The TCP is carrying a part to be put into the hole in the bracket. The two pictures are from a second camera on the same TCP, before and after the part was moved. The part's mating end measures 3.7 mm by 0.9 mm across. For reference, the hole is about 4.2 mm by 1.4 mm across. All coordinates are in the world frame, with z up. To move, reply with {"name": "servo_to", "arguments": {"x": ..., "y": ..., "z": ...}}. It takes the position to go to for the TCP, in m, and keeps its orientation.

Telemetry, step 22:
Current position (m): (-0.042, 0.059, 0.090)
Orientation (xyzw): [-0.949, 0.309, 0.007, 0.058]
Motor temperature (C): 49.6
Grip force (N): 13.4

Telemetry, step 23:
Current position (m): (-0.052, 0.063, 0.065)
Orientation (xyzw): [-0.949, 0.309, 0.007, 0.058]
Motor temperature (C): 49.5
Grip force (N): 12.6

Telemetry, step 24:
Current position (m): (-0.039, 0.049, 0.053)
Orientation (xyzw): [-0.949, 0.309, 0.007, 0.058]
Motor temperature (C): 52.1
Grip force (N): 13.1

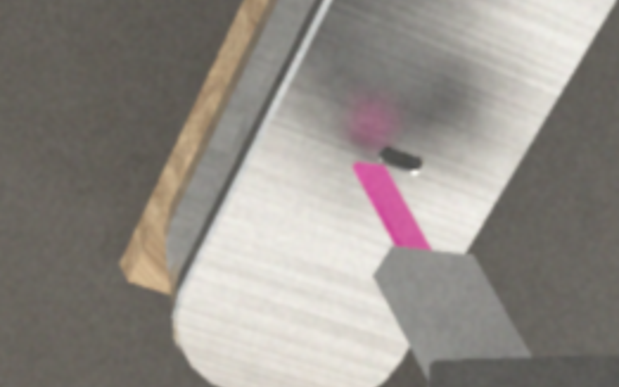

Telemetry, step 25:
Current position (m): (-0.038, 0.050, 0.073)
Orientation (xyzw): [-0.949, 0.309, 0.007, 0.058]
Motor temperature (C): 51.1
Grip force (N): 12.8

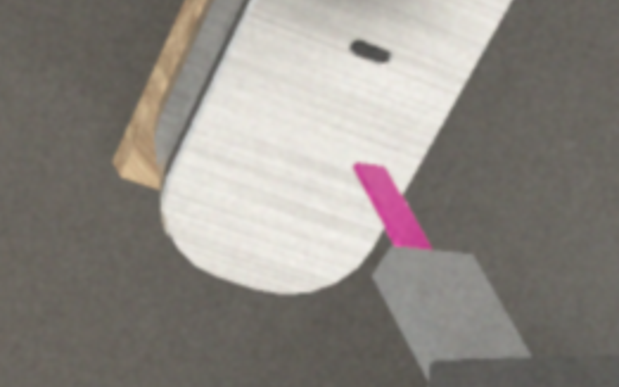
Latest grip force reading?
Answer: 12.8 N

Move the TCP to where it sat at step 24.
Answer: {"name": "servo_to", "arguments": {"x": -0.039, "y": 0.049, "z": 0.053}}
